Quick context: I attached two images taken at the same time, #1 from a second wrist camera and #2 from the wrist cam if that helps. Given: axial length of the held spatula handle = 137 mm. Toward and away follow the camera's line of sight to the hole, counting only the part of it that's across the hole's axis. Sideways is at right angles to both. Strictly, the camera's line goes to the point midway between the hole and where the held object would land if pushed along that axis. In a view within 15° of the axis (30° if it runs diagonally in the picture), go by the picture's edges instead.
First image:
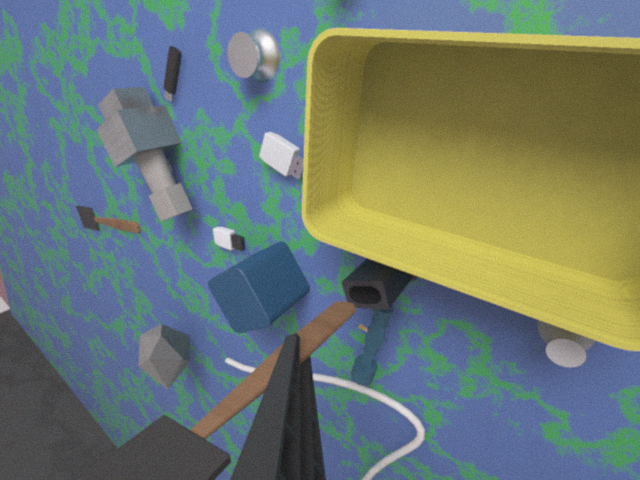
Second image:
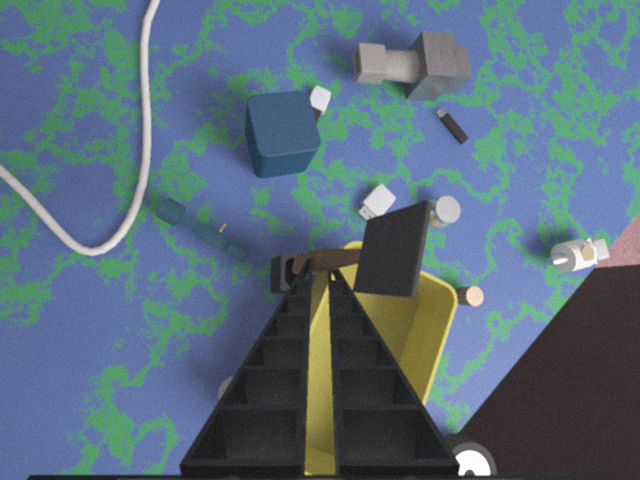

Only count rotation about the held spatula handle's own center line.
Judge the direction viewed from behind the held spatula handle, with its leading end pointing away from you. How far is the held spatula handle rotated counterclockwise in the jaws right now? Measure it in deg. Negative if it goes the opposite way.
-13.5
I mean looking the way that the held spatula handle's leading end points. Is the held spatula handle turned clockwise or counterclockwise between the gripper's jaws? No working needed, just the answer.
Clockwise
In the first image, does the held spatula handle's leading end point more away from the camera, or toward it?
Away
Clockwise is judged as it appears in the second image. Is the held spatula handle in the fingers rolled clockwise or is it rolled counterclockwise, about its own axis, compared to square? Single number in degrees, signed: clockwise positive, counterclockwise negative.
13.5
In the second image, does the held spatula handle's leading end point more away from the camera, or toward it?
Away
